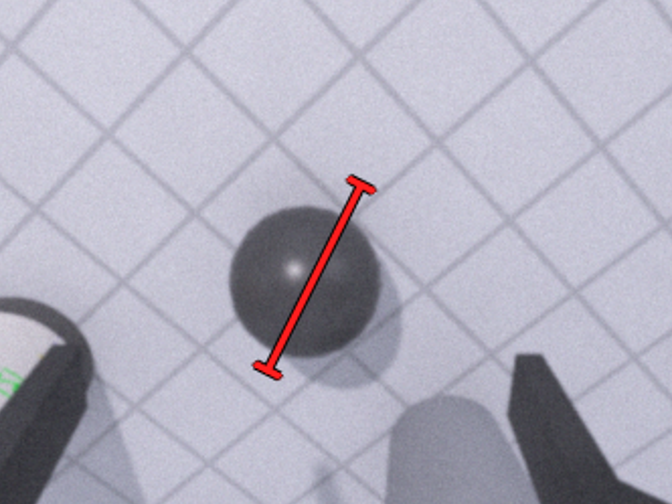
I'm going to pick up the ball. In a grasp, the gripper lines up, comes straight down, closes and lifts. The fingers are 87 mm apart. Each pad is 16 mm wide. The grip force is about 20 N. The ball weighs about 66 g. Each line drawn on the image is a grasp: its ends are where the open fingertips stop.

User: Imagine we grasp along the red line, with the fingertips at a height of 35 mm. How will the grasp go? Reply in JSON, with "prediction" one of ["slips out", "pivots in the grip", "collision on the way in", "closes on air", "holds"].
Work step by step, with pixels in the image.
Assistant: Open fingertips: (267, 370) and (361, 184)
Way in: clear.
The fingers overlap it by 24 mm from their tips.
Width at the pads: 57 mm
Once gripped, the pads press on it about 10° from head-on.
Weight: about 66 g
Center of mass: (305, 281), 1 mm horizontally from the middle of where it's gripped
The pads can hold that.
Answer: {"prediction": "holds"}
